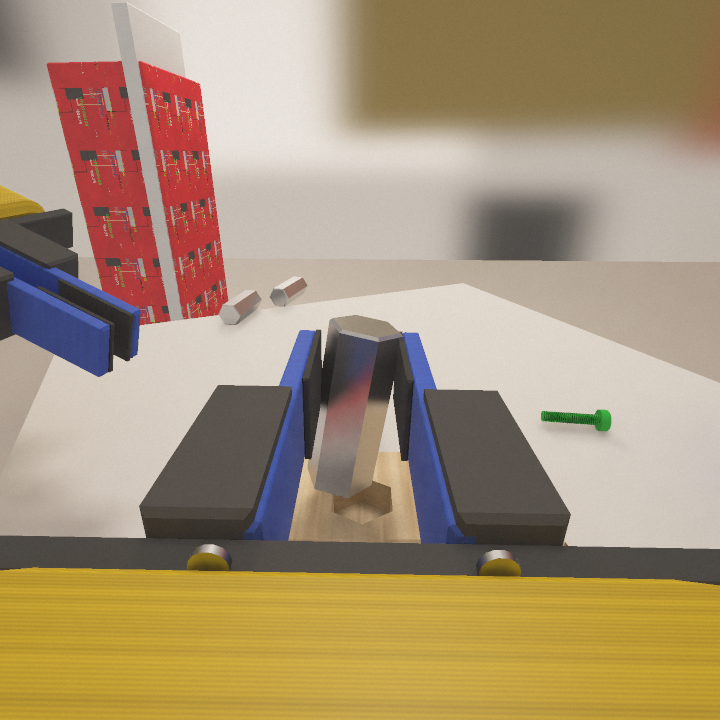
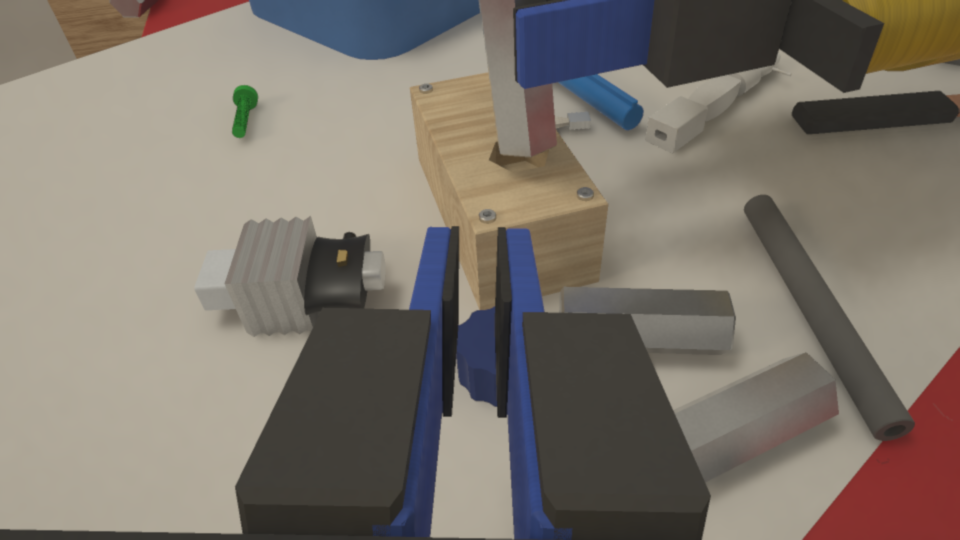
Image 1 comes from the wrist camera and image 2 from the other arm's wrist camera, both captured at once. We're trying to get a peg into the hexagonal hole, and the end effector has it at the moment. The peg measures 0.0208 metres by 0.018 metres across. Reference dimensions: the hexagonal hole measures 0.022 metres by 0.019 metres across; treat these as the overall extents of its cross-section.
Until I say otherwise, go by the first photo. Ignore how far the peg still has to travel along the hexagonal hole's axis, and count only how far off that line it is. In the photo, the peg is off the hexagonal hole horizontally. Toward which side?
The left side

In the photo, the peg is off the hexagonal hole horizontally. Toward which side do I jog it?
The right side

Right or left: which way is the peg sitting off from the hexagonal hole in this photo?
left

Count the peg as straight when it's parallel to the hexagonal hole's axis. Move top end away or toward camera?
toward

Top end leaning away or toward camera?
away

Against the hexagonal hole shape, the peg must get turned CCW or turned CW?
CW

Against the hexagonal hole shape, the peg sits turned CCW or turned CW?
CCW

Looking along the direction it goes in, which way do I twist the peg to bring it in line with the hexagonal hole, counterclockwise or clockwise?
Twist it 18° clockwise.

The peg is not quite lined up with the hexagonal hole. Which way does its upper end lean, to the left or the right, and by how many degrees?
To the right, 10°
